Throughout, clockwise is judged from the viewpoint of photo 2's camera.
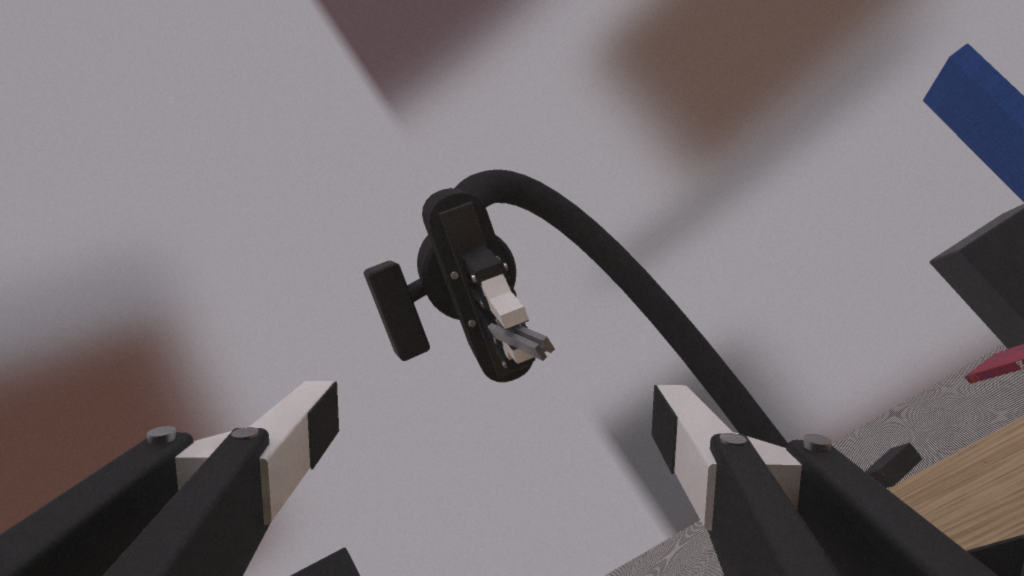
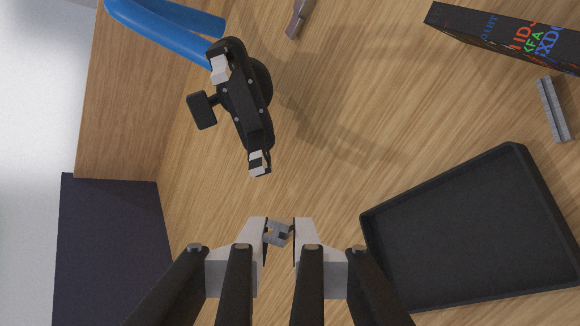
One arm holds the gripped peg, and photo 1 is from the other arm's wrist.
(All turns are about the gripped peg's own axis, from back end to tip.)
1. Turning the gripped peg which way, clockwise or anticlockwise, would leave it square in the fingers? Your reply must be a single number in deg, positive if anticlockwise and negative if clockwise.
16.3
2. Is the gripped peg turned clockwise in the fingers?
yes
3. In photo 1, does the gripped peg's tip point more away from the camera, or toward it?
toward
